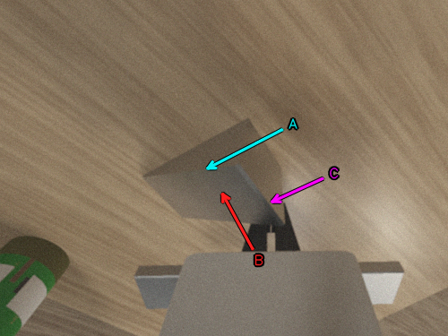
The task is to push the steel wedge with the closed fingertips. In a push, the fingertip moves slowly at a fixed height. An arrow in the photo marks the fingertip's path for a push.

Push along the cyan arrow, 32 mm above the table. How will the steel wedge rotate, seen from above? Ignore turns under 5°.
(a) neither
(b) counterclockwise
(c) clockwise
b
